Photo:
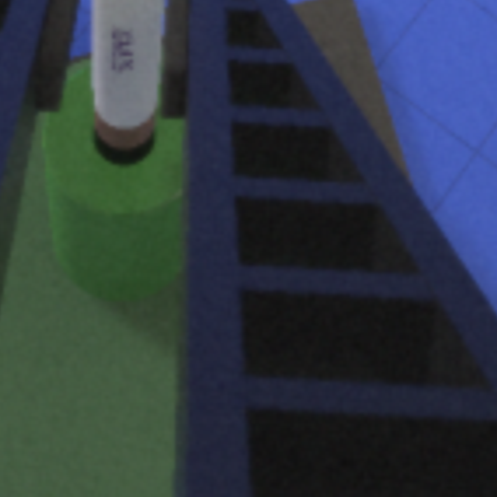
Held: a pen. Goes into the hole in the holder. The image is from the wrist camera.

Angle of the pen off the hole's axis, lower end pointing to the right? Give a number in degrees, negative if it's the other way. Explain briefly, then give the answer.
Lower end at [124, 120]
30 mm back along its center line: [127, 39]
If it were straight, that would be at [126, 39]
The difference has a component of 0.6 px to the right
At about 9.33 px/mm, that's 0.6 / 9.33 = 0.1 mm
Its tail end leans asin(0.1 / 30) = 0° that way
=> 0
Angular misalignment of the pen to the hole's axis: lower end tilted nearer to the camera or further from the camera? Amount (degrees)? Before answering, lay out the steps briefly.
If it were straight, the pen would be seen about 17° from end-on
It's seen about 17° from end-on
Its tail end leans 17 - 17 = 0°
=> 0 deg
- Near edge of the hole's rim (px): [123, 166]
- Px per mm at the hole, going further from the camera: 7.9
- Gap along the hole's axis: 6.1 mm
